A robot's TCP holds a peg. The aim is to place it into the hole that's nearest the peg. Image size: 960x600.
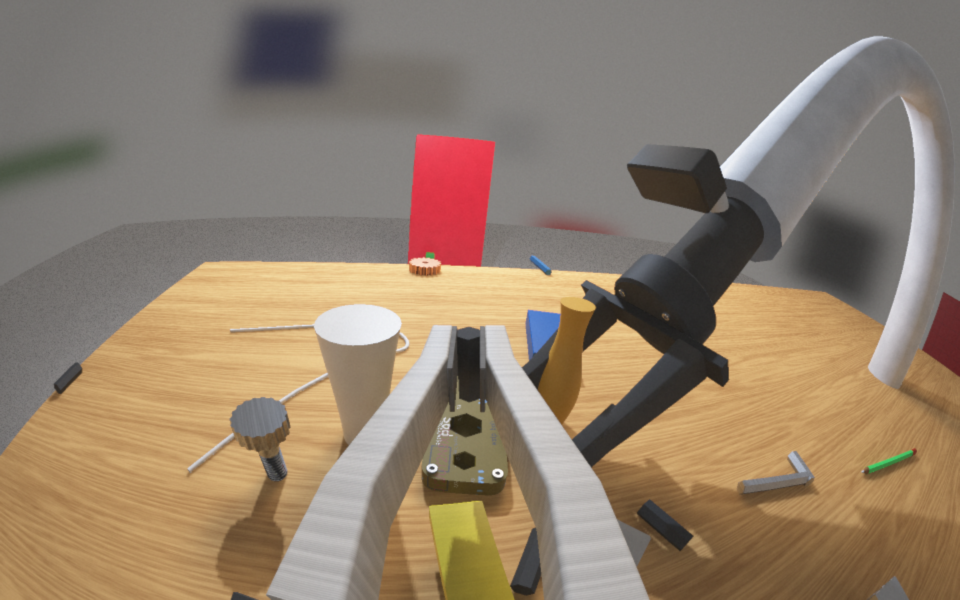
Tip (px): [469, 394]
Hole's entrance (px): [464, 460]
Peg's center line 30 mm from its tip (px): [468, 338]
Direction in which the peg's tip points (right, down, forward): [0.00, 0.91, 0.42]
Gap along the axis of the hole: 42 mm
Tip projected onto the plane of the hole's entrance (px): [462, 457]
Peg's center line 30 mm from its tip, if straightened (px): [476, 337]
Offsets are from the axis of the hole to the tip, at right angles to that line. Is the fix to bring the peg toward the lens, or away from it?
Toward the lens, 2 mm.
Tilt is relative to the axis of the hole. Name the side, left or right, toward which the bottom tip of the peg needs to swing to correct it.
left
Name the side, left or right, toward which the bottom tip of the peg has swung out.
right
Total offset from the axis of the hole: 2 mm
